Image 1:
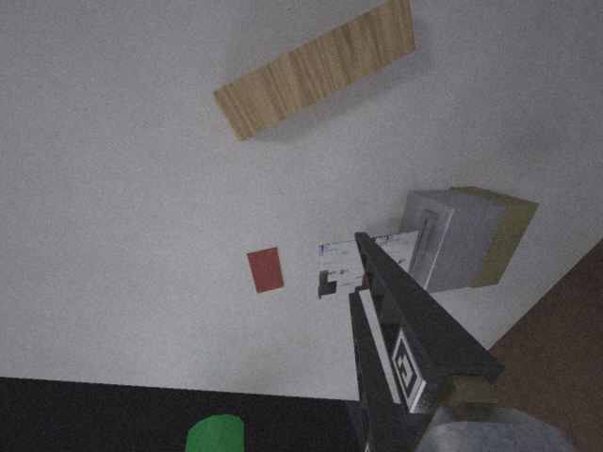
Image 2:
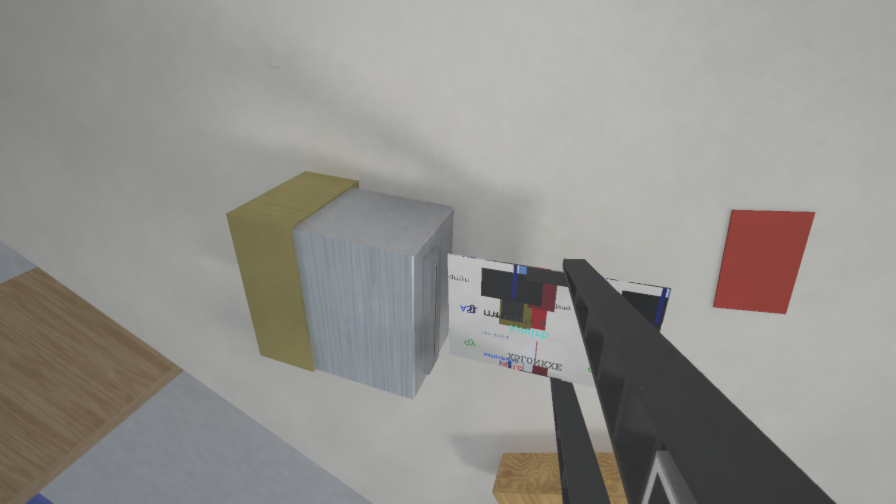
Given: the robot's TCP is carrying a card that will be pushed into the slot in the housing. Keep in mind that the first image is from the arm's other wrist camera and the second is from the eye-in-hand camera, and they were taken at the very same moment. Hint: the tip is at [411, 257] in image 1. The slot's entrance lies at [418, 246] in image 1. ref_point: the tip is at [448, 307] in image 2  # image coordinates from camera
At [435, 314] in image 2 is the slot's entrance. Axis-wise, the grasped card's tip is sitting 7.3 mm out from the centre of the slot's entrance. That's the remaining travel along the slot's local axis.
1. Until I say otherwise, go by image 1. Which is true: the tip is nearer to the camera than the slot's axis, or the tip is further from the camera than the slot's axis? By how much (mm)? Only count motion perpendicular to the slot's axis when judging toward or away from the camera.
2.6 mm further
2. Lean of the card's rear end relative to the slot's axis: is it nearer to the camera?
no
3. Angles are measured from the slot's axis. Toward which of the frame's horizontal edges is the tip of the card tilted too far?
Toward the top edge
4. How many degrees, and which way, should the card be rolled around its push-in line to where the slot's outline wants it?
2° counterclockwise.
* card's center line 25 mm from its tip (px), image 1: [386, 262]
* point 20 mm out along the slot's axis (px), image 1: [399, 248]
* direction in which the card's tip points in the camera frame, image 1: [0.97, -0.12, 0.22]
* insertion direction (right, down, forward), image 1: [0.97, -0.06, 0.24]
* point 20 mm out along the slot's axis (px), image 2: [476, 325]
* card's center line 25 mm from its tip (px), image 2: [503, 317]
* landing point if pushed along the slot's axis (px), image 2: [433, 303]
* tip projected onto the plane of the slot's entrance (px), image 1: [418, 257]
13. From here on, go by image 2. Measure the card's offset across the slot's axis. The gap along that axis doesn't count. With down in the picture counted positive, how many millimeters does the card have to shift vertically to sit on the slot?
4.7 mm
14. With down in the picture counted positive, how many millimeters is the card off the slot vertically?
-4.7 mm
